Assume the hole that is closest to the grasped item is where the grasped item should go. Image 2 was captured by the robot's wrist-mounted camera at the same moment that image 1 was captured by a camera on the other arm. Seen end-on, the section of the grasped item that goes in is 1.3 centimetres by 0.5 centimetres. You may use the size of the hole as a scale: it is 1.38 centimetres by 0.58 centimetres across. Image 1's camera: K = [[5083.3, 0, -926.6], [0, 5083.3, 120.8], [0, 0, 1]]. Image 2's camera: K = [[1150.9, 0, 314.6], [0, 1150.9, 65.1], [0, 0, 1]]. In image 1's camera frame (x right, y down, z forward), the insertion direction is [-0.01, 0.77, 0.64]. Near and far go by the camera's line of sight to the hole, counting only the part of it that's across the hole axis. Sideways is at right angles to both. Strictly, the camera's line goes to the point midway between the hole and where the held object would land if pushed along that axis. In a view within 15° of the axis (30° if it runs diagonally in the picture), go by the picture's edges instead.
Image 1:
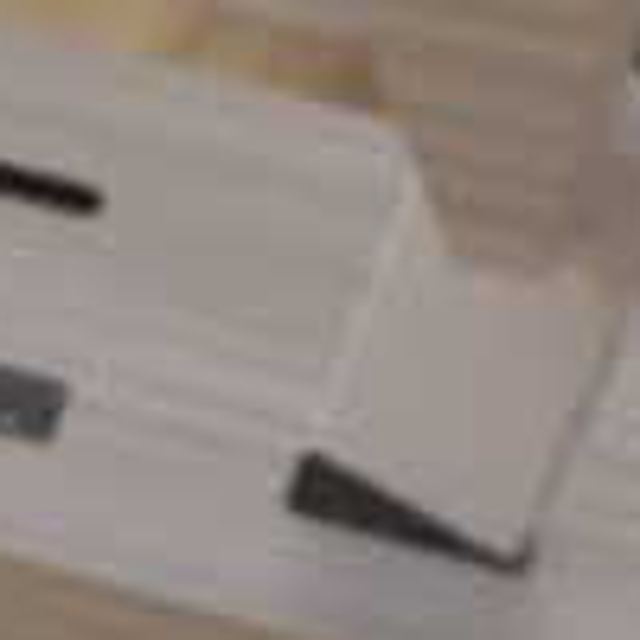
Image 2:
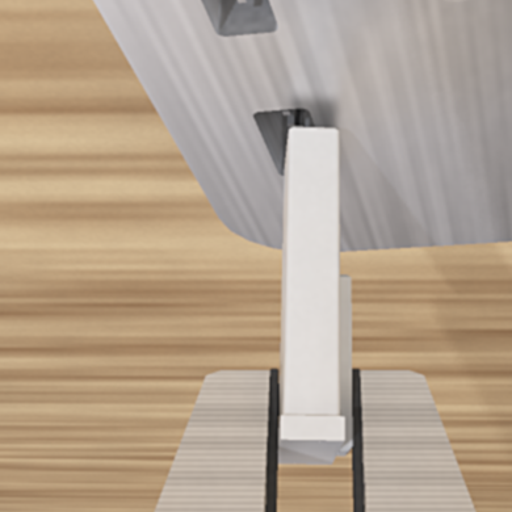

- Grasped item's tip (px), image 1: (427, 482)
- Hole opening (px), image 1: (412, 511)
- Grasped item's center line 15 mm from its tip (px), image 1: (506, 295)
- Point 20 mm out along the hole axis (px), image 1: (477, 245)
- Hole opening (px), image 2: (293, 144)
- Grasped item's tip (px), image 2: (310, 151)
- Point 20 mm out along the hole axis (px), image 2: (287, 328)
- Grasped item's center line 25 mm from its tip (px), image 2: (308, 398)
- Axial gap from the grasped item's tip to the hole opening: 0.9 mm
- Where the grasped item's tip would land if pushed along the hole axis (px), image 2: (310, 144)
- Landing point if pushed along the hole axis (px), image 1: (424, 493)

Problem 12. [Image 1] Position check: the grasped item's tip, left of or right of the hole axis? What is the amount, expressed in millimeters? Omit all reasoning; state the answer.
Right, 0.4 mm

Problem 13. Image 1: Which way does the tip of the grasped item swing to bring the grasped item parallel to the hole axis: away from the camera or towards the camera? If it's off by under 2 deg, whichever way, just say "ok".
ok

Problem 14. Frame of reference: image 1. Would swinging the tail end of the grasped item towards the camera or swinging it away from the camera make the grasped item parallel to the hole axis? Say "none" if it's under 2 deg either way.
none

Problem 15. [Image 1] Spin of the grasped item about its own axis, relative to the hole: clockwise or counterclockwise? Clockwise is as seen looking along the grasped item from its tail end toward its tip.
Clockwise

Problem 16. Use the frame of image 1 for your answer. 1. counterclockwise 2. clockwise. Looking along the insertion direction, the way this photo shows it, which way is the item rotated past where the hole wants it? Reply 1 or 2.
2

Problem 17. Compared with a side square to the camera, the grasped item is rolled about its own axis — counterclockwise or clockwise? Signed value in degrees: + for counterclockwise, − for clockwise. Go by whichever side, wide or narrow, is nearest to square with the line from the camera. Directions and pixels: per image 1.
-11

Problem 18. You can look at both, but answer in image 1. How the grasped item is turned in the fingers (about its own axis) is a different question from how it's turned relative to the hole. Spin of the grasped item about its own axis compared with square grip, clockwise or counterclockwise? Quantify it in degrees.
Clockwise, 4 deg

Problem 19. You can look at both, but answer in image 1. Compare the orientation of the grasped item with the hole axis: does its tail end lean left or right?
Right

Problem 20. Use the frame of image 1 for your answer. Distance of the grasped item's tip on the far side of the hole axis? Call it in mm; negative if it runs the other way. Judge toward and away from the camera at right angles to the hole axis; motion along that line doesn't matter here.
1.7

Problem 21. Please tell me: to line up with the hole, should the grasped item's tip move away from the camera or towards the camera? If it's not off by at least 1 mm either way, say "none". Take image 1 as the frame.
Towards
